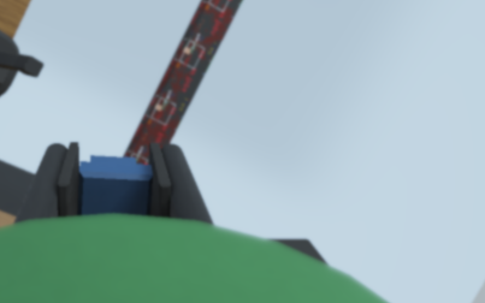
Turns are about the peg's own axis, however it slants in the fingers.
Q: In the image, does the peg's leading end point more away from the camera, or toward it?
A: away
